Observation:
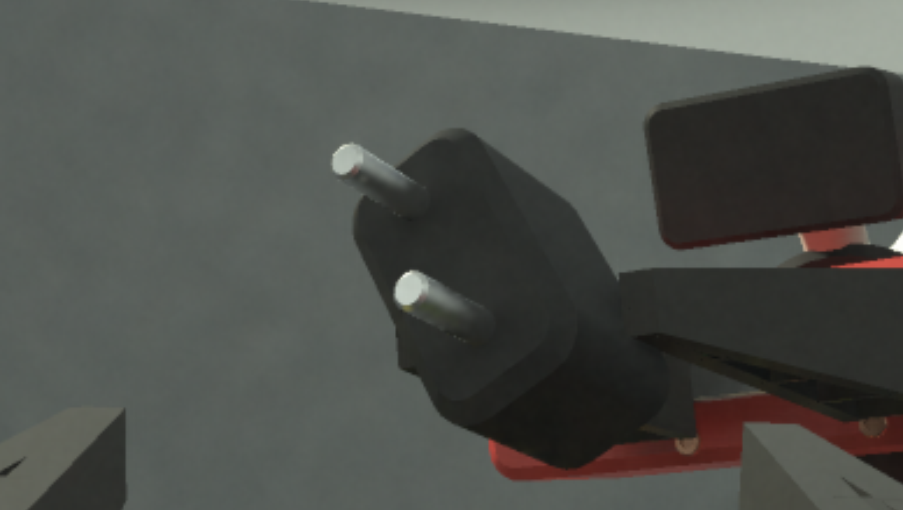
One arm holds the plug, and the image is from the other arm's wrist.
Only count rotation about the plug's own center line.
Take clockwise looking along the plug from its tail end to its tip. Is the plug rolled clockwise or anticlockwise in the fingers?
Clockwise
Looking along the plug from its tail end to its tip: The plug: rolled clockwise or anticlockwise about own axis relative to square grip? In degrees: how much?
Clockwise, 28°
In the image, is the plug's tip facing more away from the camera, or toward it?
Toward
